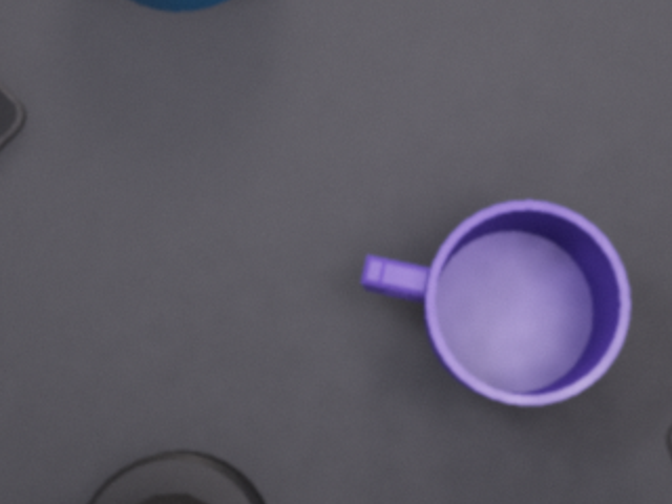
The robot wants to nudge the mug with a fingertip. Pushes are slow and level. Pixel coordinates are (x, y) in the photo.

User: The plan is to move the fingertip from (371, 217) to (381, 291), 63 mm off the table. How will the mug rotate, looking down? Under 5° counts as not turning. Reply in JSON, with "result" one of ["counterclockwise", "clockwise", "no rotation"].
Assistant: {"result": "counterclockwise"}
